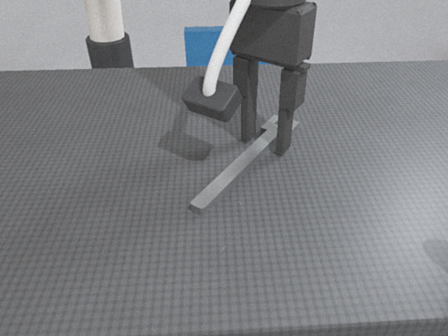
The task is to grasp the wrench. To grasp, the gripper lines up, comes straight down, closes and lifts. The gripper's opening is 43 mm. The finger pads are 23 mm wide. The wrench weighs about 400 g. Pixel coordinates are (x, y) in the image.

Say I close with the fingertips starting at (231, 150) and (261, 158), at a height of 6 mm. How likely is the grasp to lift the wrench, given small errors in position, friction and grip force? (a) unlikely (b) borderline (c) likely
c
